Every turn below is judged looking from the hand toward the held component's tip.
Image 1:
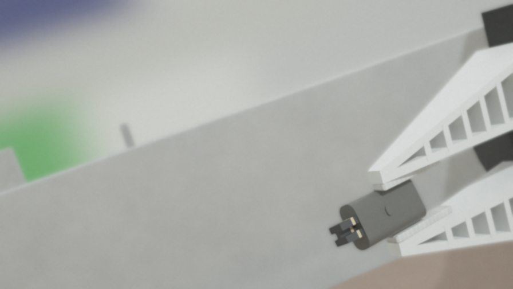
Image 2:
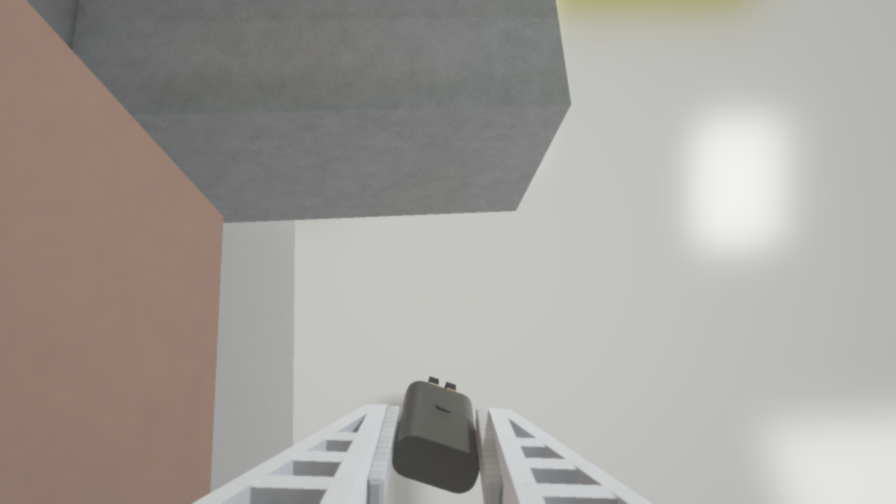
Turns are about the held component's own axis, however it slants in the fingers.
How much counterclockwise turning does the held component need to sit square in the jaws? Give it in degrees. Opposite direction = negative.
17

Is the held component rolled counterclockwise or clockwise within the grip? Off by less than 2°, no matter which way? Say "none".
Clockwise
